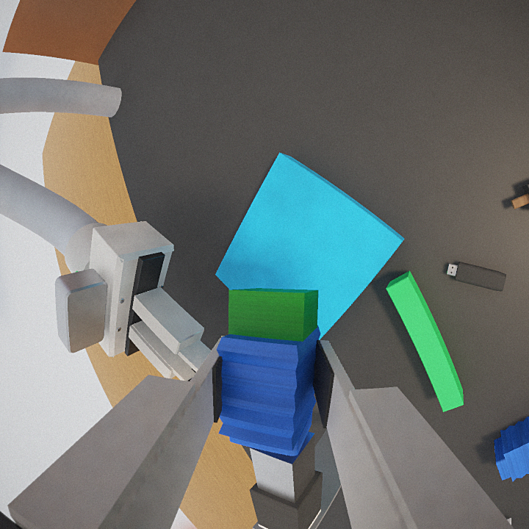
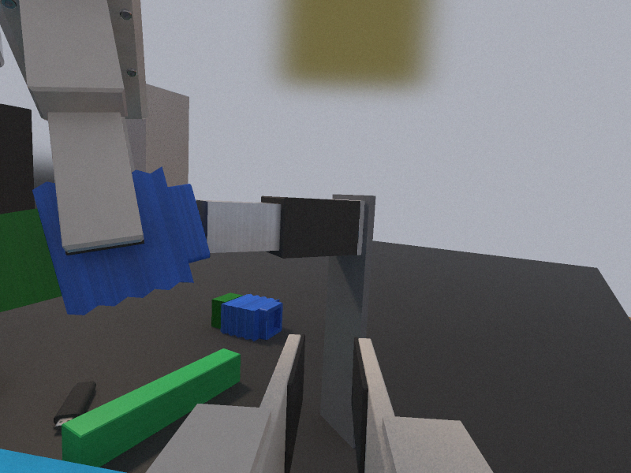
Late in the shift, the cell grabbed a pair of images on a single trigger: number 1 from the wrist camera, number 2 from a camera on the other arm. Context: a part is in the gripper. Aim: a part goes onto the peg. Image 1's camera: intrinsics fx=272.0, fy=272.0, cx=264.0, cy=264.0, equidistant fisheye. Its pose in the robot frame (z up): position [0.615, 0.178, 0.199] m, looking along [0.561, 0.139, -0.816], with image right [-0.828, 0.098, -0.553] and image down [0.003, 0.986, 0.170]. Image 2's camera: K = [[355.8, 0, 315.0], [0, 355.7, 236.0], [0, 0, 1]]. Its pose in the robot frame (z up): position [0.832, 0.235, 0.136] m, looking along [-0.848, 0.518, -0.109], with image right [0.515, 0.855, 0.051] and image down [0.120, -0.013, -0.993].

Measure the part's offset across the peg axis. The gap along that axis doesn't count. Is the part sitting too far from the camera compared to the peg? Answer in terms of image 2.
No
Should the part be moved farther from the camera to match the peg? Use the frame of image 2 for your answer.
Yes
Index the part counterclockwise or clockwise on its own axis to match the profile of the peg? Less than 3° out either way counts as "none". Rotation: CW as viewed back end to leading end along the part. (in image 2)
clockwise
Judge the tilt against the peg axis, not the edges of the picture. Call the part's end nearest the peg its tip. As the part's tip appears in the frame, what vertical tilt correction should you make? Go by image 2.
Tip tilted down
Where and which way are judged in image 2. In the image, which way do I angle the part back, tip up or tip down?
Tip down
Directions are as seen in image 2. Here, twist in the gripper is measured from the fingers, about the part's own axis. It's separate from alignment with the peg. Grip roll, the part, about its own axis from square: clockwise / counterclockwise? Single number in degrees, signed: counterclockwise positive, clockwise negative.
-18
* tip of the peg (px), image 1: (282, 441)
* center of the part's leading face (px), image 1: (272, 432)
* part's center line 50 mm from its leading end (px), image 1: (276, 331)
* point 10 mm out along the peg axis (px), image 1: (281, 426)
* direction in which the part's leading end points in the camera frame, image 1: [-0.02, 1.00, -0.05]
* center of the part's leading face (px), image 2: (194, 225)
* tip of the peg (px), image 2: (201, 225)
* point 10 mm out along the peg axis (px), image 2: (177, 225)
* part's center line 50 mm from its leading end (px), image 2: (56, 255)
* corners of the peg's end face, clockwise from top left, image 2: (195, 199), (207, 201), (206, 253), (195, 245)
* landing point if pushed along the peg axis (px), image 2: (203, 225)
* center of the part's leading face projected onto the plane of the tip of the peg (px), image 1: (273, 438)
